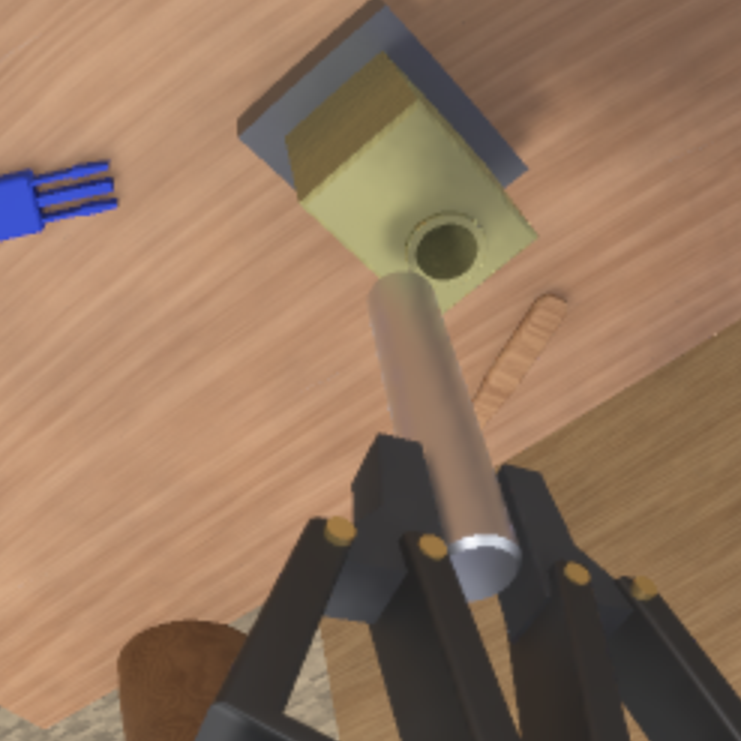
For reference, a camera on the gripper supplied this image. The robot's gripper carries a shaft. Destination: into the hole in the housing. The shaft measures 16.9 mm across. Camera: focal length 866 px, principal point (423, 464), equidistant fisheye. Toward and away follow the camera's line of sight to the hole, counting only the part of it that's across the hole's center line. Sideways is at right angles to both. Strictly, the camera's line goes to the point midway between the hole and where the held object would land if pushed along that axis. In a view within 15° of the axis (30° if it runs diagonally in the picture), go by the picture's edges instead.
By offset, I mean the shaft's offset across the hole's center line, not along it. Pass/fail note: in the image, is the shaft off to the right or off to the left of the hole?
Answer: Off to the left
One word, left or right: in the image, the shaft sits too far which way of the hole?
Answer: left
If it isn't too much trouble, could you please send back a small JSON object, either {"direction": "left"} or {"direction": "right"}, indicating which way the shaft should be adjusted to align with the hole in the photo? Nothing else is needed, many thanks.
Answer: {"direction": "right"}
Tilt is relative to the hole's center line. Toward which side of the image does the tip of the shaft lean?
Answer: Right
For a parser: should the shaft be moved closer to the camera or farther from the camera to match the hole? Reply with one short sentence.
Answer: It should be moved farther from the camera.
